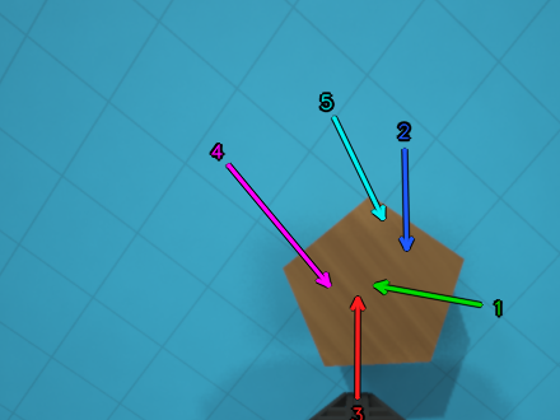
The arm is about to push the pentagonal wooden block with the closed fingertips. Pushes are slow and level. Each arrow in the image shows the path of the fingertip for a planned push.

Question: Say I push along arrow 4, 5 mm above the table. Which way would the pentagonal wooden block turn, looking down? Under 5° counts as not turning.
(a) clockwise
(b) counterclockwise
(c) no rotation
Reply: b
